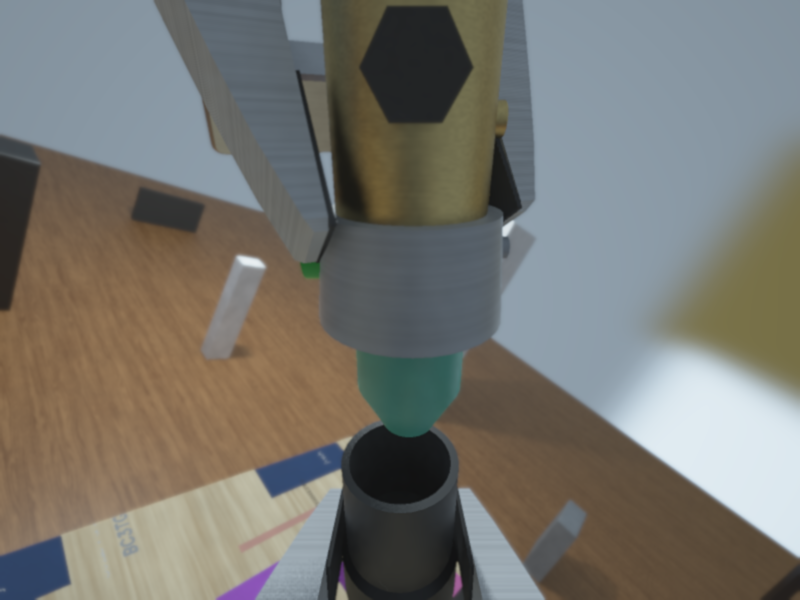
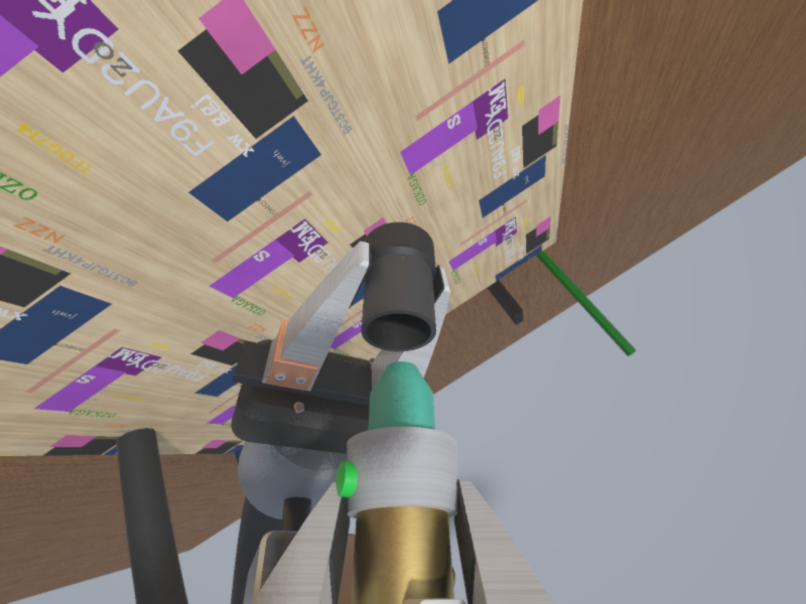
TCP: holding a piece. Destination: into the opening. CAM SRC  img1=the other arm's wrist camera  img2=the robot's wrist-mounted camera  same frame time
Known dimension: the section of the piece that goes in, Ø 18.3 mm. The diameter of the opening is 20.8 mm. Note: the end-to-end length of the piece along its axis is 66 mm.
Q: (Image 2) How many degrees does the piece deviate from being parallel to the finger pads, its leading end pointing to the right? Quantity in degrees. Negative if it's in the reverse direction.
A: 0
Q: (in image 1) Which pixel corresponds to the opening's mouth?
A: [400, 458]
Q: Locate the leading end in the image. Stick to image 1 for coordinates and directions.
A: [408, 418]
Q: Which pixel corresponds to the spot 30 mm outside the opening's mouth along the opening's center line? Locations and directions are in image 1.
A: [400, 329]
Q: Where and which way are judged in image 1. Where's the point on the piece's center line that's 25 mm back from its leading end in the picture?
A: [409, 296]
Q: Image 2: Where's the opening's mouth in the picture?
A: [398, 332]
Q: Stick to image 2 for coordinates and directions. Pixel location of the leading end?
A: [401, 369]
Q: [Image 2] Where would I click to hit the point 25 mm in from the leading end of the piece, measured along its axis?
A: [402, 454]
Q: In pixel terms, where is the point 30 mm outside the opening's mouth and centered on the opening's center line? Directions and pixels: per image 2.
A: [398, 426]
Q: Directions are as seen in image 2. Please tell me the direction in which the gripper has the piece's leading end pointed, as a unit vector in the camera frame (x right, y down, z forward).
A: [-0.01, -0.79, 0.62]
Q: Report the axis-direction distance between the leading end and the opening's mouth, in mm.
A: 11.9
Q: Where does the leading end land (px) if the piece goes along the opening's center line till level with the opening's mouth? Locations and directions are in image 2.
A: [401, 336]
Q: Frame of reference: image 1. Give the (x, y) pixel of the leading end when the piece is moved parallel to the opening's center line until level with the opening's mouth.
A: [407, 464]
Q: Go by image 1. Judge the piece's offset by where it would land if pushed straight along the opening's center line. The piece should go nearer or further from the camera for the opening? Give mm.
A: Further, 1.5 mm.
